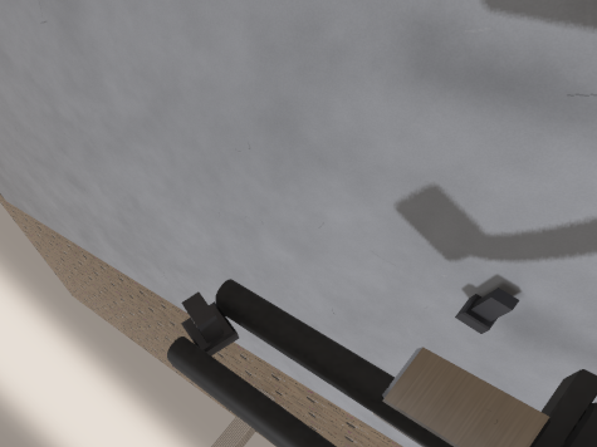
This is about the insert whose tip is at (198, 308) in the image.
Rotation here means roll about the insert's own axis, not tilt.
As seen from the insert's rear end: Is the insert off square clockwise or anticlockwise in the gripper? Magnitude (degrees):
anticlockwise, 20°

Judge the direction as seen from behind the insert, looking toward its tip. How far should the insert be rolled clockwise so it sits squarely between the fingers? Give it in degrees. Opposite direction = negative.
20

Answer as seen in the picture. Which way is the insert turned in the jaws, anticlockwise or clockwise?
clockwise

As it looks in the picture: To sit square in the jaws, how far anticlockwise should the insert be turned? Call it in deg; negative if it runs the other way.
20
